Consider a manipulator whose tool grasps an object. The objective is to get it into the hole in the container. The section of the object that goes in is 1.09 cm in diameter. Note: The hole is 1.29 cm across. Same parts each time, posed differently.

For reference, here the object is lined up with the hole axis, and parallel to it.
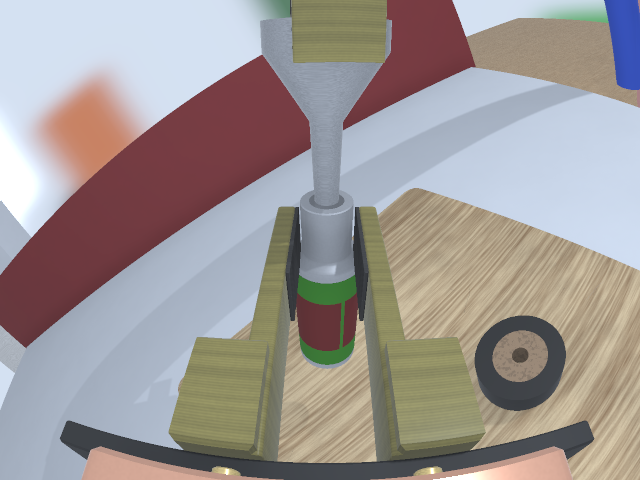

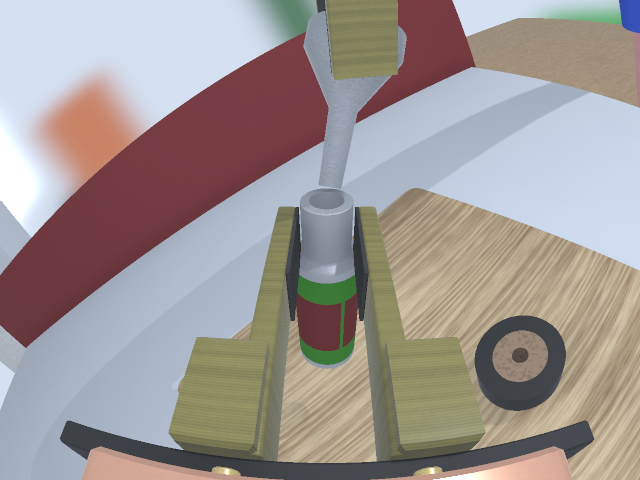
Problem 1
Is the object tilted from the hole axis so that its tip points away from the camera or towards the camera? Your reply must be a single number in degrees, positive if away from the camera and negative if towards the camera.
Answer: -24
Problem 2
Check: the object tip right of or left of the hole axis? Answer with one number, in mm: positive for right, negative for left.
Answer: +1
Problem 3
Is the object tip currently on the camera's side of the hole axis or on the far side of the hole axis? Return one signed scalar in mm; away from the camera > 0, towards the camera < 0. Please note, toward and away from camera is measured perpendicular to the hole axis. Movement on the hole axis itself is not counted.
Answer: +7
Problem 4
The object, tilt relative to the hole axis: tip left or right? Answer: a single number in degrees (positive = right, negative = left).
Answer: -10
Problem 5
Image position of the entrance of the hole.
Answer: x=326, y=200

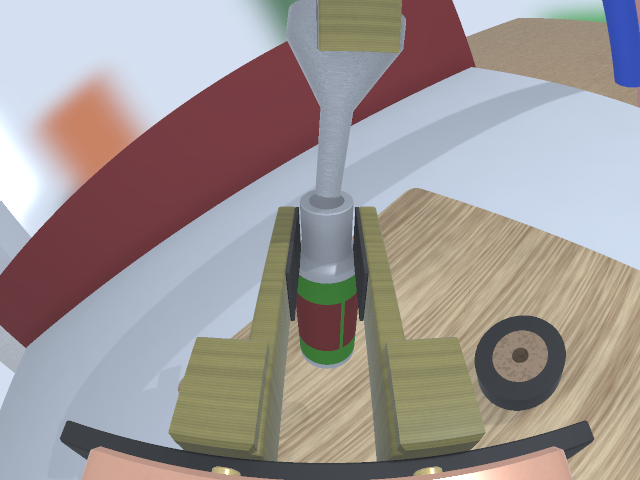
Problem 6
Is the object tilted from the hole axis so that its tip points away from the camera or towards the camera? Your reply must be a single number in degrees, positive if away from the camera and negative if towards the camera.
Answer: -14
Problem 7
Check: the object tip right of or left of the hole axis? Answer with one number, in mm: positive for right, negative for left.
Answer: 0
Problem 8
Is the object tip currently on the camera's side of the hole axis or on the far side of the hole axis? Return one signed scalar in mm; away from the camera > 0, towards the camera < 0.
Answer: -3
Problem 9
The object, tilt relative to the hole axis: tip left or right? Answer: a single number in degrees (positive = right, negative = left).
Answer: -6
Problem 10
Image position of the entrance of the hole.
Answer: x=326, y=200

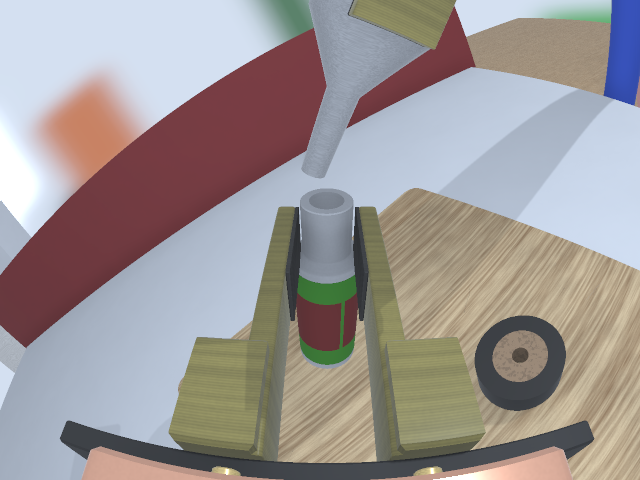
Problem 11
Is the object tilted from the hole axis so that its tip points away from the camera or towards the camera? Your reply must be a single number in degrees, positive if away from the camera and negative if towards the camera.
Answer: -1
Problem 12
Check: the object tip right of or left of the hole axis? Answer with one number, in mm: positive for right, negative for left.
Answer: -5
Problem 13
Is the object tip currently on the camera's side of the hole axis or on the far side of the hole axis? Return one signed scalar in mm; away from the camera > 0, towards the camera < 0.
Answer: 0
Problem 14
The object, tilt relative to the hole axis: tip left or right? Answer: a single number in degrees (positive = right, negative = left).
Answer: -20
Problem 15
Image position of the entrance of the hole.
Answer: x=326, y=200

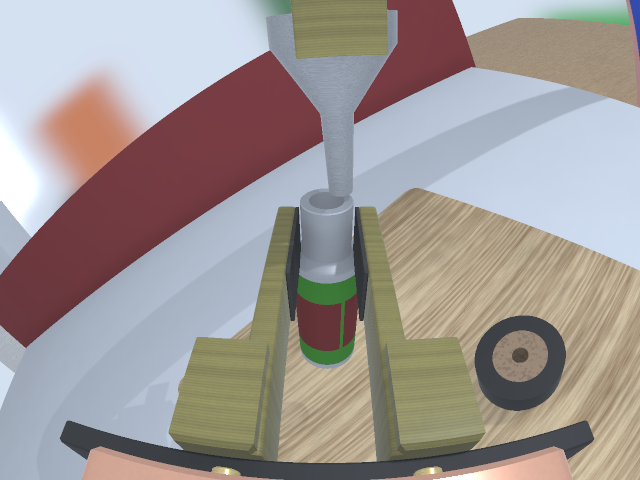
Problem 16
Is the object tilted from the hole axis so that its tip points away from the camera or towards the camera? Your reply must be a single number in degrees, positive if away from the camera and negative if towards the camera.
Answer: +2
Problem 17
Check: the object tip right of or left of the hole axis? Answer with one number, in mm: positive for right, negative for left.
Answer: +5
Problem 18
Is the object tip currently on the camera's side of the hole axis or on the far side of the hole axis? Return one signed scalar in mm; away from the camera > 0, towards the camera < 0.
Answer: +3
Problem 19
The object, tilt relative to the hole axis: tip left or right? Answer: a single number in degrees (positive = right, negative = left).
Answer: +3
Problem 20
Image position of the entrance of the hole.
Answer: x=326, y=200

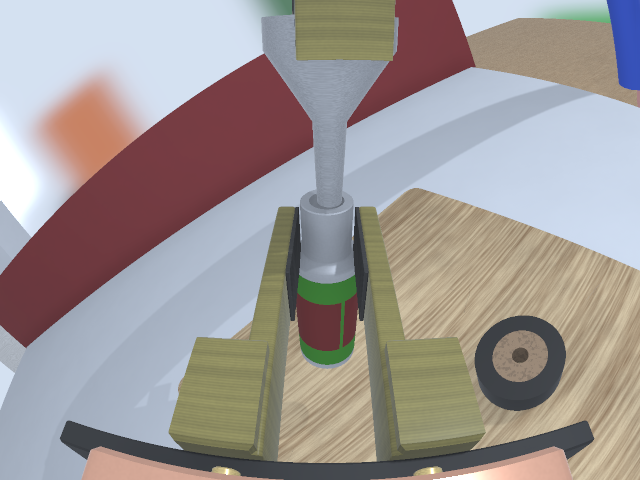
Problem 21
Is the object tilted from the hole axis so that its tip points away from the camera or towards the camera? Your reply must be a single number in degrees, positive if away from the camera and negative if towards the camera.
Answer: +1
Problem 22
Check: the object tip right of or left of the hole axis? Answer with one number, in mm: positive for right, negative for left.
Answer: +1
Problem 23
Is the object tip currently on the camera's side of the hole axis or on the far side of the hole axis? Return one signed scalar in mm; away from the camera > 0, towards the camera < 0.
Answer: -3
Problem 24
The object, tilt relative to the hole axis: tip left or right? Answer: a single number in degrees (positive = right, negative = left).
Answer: 0
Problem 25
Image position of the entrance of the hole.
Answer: x=326, y=200

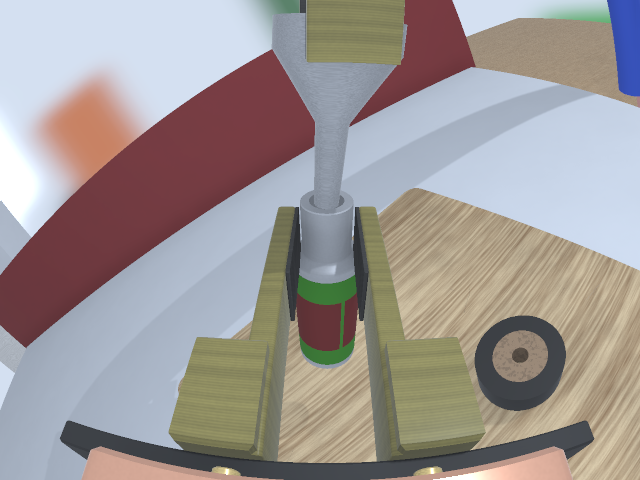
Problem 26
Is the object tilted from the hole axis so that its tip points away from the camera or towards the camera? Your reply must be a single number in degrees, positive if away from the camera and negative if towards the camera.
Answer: 0
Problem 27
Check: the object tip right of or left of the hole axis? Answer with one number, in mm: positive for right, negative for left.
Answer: 0
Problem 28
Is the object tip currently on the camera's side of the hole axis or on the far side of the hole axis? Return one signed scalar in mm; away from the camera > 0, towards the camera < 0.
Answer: -3
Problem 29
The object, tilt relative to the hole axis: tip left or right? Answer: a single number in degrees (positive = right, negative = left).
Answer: -4
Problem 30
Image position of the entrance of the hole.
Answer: x=326, y=200

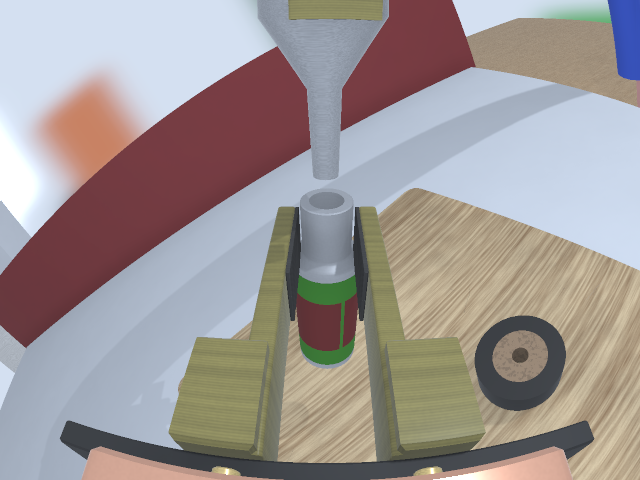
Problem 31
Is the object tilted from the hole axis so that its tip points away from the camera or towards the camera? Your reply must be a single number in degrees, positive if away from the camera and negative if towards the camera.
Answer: -3
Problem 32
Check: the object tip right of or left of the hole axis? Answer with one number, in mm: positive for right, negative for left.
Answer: 0
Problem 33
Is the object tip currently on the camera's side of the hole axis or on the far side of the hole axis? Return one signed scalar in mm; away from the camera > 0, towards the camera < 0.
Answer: -2
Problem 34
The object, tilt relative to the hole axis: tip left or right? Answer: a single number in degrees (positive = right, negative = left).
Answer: +1
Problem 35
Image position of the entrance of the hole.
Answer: x=326, y=200
